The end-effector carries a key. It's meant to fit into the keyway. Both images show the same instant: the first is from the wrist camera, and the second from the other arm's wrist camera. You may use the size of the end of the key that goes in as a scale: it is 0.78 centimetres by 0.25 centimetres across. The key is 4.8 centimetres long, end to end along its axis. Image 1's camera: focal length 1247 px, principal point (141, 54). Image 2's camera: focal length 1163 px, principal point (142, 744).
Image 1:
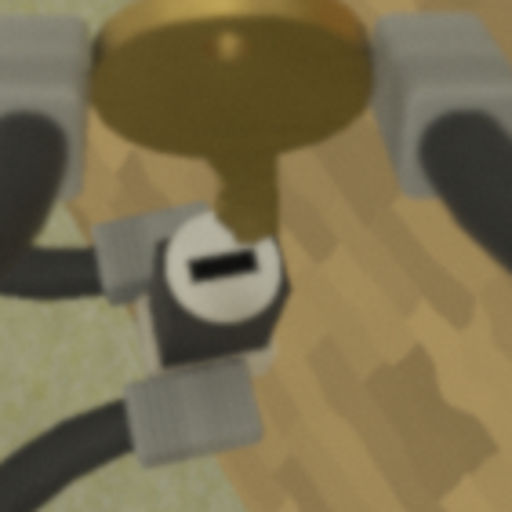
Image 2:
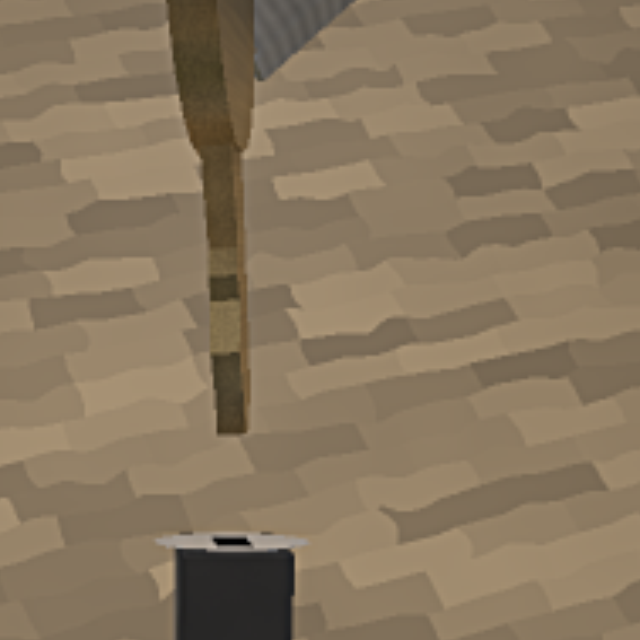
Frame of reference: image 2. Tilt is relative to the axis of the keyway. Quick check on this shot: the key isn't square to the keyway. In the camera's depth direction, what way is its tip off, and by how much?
Away from the camera, 8°
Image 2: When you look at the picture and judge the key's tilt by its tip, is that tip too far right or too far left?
The tip is too far right.
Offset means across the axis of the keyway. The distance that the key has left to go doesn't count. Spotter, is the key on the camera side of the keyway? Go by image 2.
No
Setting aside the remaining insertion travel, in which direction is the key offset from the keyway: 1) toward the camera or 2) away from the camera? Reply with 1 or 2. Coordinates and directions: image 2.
2
